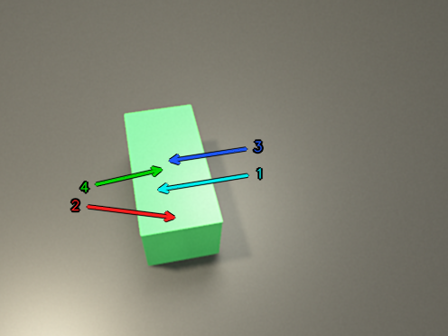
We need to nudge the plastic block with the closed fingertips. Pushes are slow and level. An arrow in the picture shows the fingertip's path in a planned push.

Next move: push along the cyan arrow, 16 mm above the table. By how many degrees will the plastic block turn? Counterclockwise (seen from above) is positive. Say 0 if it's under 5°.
0
